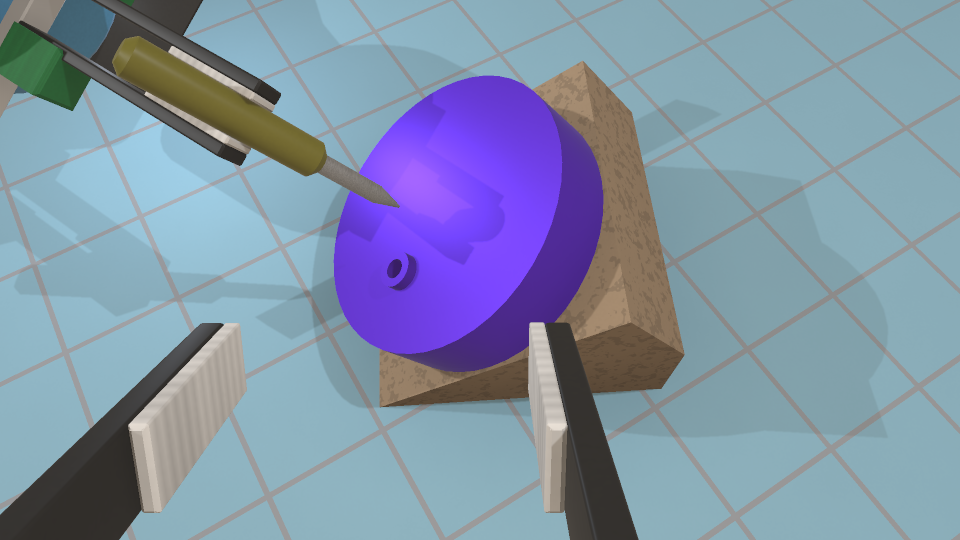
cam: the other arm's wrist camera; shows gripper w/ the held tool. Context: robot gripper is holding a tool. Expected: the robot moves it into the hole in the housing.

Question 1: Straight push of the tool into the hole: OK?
Not yet. Swing the tool's back end 10 degrees toward the camera, pivoting on its tip. Move the tool 0.016 m down in the image and 0.002 m away from the camera. Then guide it straight in.
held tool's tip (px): (399, 206)
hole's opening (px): (394, 268)
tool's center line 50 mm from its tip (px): (230, 112)
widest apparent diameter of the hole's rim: 20 px
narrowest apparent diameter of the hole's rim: 13 px
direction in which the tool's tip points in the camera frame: [0.72, 0.38, 0.58]
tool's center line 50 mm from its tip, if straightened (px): (242, 117)
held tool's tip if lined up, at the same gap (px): (367, 255)
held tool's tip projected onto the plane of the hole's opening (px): (425, 221)
